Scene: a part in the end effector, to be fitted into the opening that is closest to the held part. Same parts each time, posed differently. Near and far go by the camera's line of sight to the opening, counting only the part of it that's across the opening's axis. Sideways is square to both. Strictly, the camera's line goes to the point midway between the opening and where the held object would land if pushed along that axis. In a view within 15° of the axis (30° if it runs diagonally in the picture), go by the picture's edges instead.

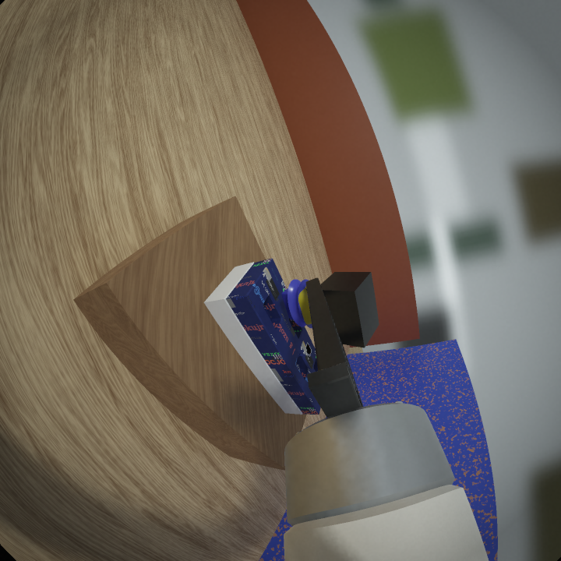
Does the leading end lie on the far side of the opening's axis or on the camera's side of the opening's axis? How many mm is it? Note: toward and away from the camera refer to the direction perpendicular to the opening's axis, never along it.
Far side, 8.5 mm

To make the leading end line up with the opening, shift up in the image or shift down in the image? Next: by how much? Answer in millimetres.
Down, 6.0 mm

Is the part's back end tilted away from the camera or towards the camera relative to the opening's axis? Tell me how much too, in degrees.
Towards, 16°

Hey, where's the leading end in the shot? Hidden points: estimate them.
(290, 302)

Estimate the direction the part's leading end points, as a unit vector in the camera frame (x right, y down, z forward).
[-0.74, 0.00, 0.67]

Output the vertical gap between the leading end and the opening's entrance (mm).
11.9 mm

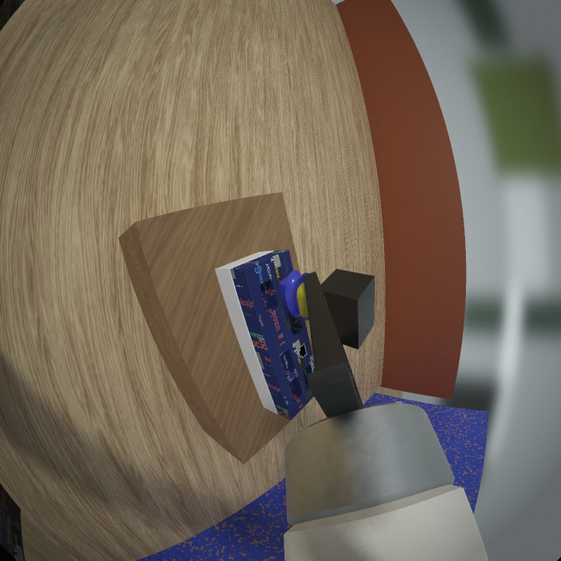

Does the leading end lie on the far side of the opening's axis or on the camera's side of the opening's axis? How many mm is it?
Far side, 0.7 mm

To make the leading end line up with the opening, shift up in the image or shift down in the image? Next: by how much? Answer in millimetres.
Down, 5.2 mm

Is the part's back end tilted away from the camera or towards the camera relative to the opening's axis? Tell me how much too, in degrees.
Away, 5°

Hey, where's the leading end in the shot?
(286, 291)

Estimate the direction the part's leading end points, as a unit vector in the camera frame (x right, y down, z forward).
[-0.77, -0.18, 0.61]

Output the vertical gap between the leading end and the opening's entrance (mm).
17.2 mm

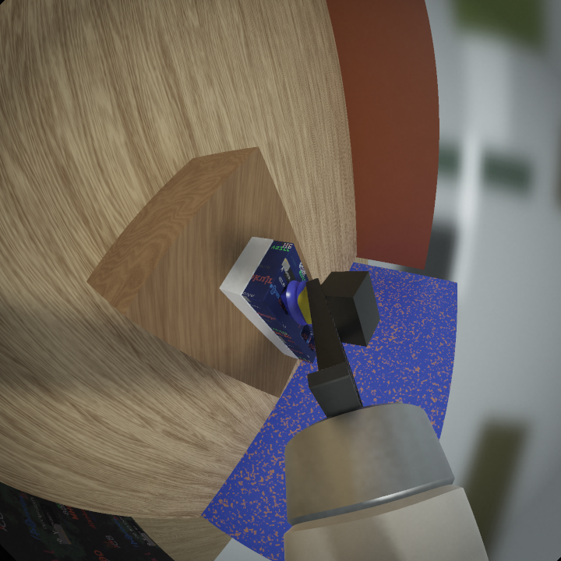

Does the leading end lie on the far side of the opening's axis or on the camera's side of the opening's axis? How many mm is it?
Camera's side, 2.0 mm

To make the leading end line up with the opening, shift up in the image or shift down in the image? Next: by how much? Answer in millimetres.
Up, 0.5 mm

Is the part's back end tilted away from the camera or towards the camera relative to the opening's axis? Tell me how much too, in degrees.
Towards, 16°

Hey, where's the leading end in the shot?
(290, 302)

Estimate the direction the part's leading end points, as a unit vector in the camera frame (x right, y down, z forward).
[-0.74, 0.00, 0.67]

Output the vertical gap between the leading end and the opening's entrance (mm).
4.2 mm

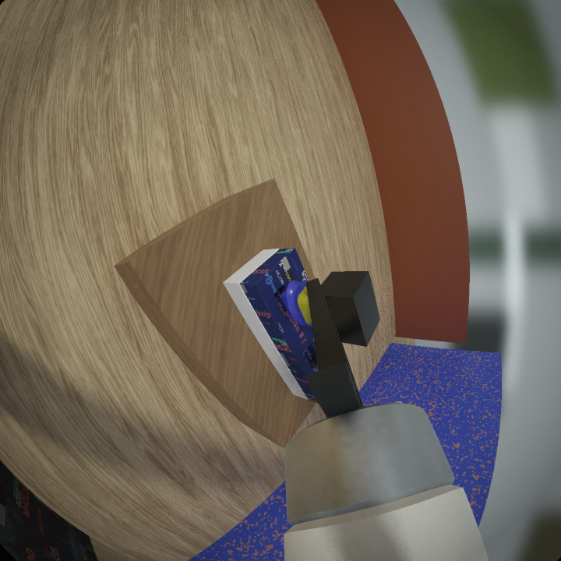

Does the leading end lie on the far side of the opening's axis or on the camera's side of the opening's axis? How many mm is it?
0.0 mm

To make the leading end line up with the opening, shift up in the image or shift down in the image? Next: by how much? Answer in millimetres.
0.0 mm

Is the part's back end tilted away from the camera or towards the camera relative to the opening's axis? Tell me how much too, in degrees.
0°

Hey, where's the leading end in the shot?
(290, 302)

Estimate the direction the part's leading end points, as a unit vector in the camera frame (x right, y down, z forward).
[-0.74, 0.00, 0.67]

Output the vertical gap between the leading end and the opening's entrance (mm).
5.0 mm

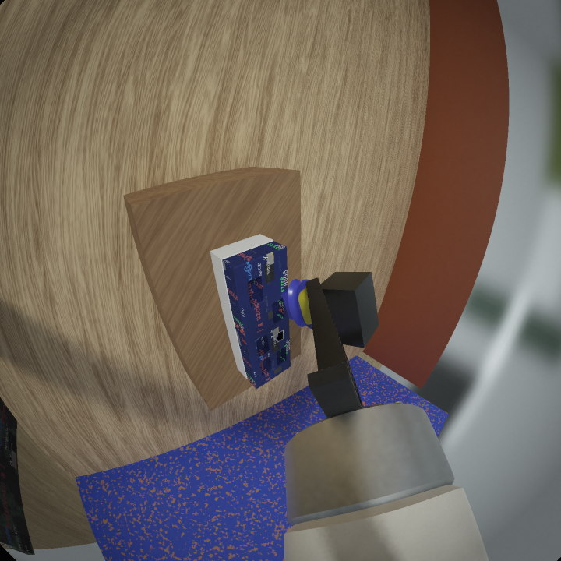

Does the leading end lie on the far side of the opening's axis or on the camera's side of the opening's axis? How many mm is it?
Far side, 7.8 mm

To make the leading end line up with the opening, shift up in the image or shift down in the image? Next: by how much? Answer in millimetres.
Down, 9.0 mm

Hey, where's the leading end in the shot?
(290, 302)

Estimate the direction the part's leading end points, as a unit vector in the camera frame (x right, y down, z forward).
[-0.74, 0.00, 0.67]

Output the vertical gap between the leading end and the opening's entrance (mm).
30.6 mm

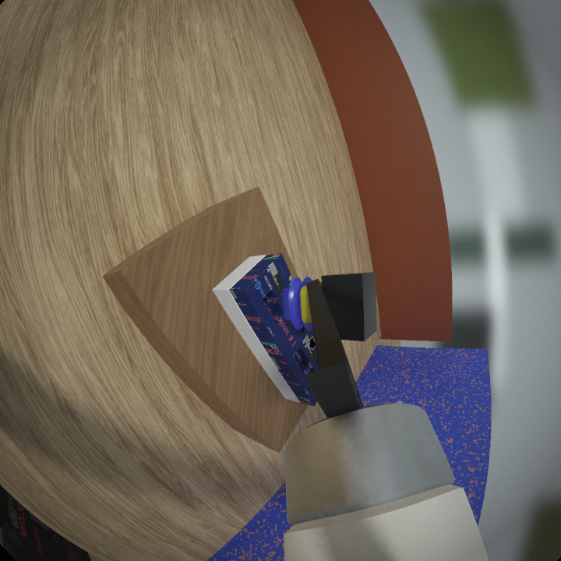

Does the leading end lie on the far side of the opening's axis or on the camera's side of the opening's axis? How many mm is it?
Camera's side, 1.4 mm

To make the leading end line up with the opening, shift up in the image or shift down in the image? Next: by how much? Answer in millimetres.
Down, 3.0 mm

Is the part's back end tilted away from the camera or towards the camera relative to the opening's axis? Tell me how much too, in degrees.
Away, 1°

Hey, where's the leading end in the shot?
(288, 303)

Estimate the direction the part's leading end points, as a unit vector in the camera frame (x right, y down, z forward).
[-0.79, 0.05, 0.61]

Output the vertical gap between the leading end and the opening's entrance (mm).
15.4 mm

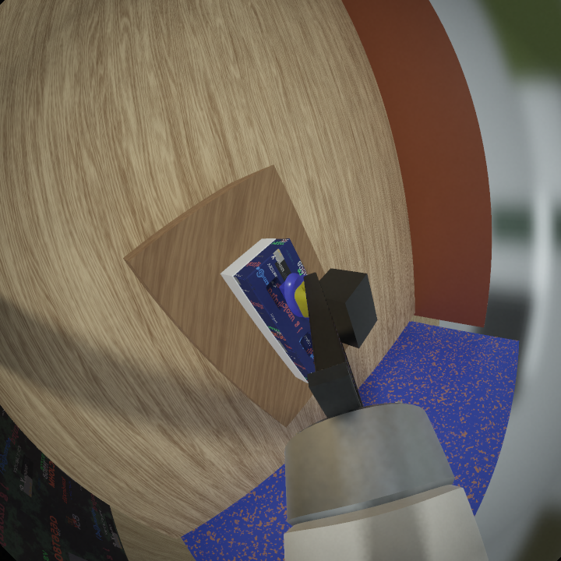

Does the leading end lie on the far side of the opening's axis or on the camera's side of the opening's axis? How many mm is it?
Far side, 0.9 mm

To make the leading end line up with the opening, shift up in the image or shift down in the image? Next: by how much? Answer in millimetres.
Down, 1.8 mm

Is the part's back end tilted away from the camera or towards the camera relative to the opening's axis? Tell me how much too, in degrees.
Away, 2°

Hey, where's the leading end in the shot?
(289, 293)

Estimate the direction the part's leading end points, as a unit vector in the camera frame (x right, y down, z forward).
[-0.68, -0.13, 0.72]

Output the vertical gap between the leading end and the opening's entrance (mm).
11.7 mm
